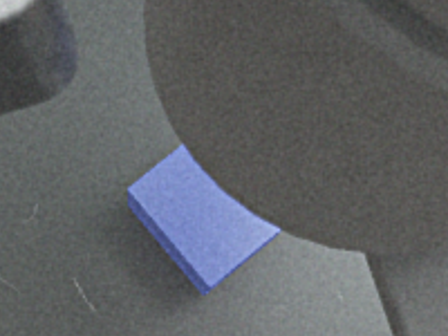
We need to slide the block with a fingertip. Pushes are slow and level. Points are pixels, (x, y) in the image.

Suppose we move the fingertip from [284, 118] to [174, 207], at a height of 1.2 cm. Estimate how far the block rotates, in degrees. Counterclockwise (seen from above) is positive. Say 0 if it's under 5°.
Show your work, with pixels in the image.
In the image, it goes mostly left.
The center of mass is at [204, 213].
The push's line passes above the center of mass.
Pushing left, above the center of mass, turns it counterclockwise.
Answer: 36
